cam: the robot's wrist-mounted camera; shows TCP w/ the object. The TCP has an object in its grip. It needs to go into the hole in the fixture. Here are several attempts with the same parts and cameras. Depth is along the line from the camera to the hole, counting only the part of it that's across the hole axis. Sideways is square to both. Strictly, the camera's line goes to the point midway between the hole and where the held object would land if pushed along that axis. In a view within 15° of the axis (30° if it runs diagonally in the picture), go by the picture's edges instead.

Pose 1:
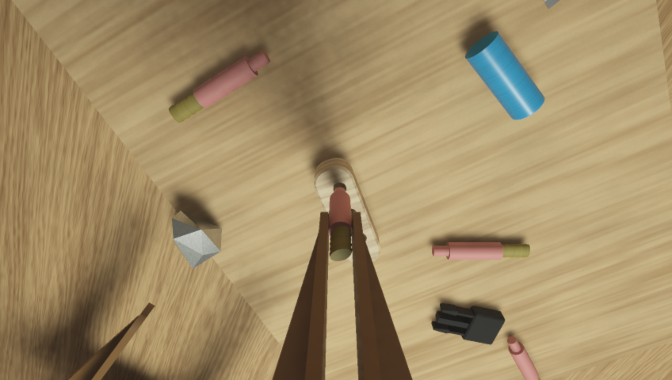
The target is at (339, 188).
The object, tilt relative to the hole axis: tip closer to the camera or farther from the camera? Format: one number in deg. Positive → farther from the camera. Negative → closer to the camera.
0

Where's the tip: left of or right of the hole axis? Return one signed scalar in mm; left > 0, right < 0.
0
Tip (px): (339, 192)
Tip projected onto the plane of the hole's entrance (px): (339, 188)
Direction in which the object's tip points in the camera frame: [0.00, -0.43, 0.90]

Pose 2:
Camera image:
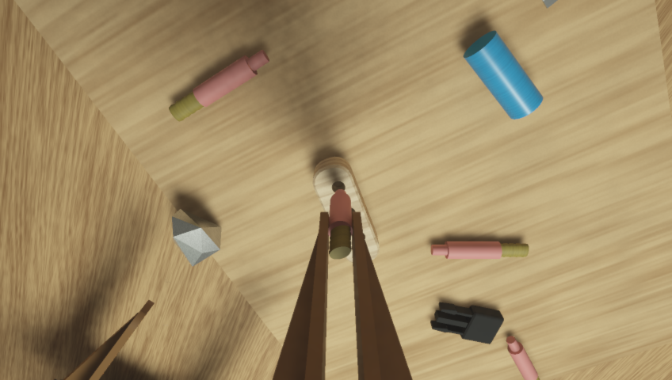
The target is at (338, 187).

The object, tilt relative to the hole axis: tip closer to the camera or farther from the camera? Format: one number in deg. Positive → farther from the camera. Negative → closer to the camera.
2

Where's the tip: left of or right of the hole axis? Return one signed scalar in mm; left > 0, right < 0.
-1
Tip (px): (340, 194)
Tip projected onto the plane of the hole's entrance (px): (340, 189)
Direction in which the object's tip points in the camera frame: [0.01, -0.39, 0.92]

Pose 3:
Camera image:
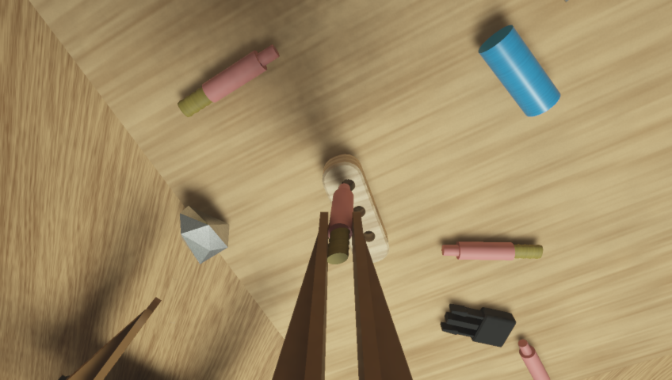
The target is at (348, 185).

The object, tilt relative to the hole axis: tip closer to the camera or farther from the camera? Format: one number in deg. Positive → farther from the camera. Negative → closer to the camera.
-4

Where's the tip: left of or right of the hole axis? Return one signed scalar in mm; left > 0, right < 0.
2
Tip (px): (344, 188)
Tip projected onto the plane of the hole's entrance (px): (344, 185)
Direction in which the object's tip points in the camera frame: [0.06, -0.49, 0.87]

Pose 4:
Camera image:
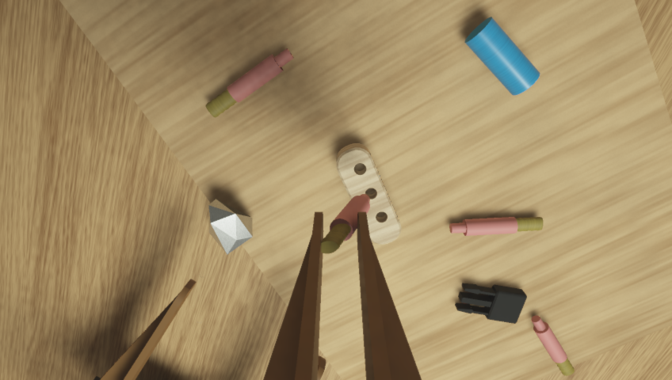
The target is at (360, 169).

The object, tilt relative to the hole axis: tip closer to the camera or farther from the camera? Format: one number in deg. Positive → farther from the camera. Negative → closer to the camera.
4
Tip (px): (364, 199)
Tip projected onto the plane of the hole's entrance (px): (361, 182)
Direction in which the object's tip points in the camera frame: [0.31, -0.31, 0.90]

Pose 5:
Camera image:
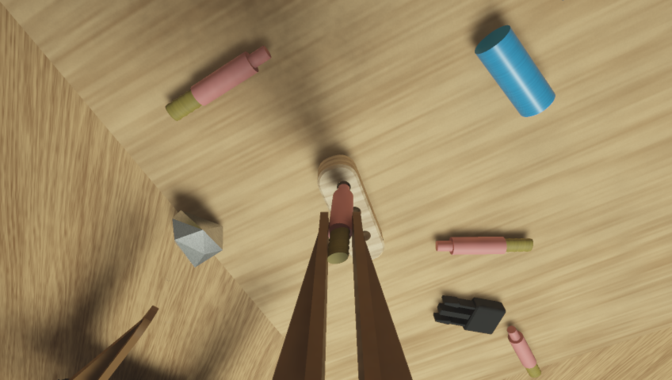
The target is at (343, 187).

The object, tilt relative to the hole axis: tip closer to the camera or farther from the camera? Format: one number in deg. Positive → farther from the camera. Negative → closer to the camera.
0

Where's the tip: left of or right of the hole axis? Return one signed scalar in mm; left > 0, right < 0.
0
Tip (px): (343, 189)
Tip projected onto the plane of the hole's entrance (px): (343, 187)
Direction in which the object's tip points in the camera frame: [0.06, -0.48, 0.87]

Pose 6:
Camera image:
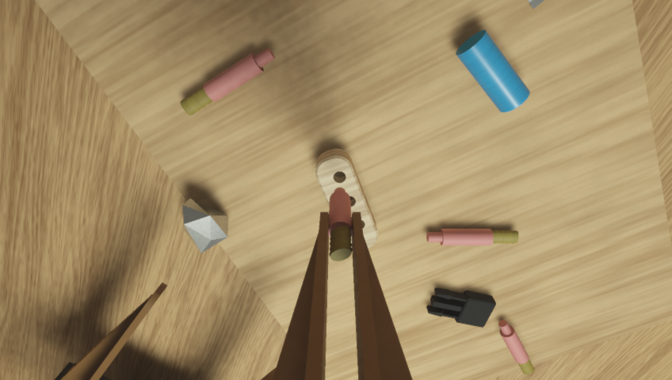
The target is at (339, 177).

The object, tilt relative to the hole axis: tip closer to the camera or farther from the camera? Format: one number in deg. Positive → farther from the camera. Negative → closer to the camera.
0

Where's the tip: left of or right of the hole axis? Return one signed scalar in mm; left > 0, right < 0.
0
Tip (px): (339, 192)
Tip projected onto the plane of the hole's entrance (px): (339, 177)
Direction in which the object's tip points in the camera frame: [0.00, -0.43, 0.90]

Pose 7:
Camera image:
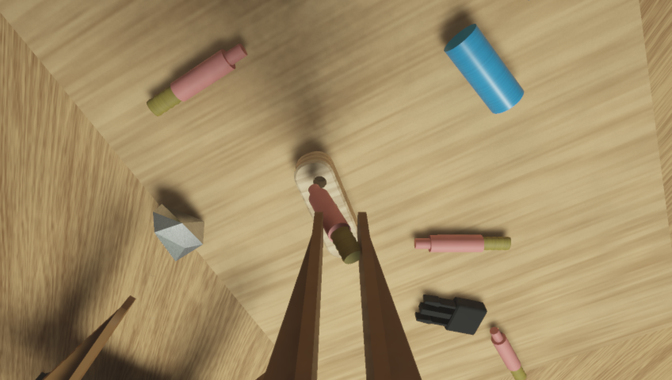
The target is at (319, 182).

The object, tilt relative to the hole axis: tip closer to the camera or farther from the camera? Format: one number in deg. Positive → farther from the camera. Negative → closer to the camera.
-1

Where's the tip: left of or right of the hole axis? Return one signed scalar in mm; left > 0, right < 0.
3
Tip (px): (313, 189)
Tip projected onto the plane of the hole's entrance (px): (314, 182)
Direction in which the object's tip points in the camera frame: [-0.33, -0.48, 0.81]

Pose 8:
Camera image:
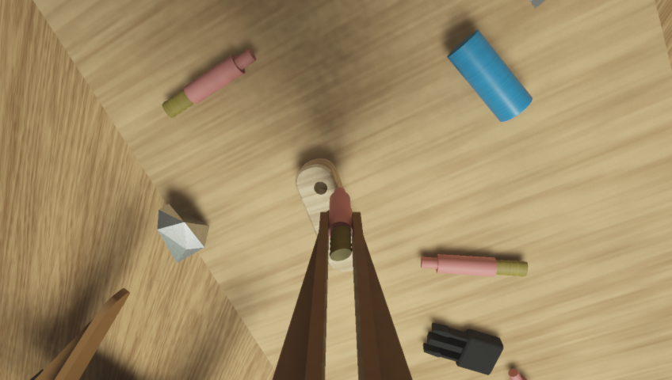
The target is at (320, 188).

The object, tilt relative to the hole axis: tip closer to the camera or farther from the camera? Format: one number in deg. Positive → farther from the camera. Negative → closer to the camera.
-3

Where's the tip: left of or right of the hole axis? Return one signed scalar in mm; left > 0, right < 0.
-10
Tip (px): (339, 192)
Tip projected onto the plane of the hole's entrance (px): (340, 191)
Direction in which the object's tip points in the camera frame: [0.00, -0.43, 0.90]
